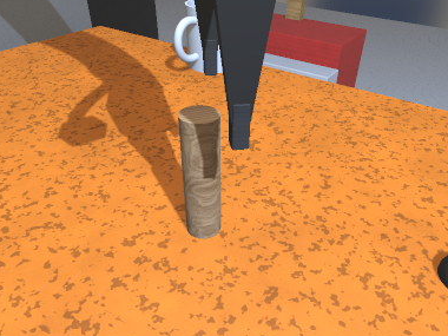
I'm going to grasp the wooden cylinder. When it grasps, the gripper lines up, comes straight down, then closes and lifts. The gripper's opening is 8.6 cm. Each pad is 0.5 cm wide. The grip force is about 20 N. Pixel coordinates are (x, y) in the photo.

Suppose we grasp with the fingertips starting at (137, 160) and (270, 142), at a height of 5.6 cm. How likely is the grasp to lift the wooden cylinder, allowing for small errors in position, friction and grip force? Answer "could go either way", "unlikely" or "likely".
could go either way
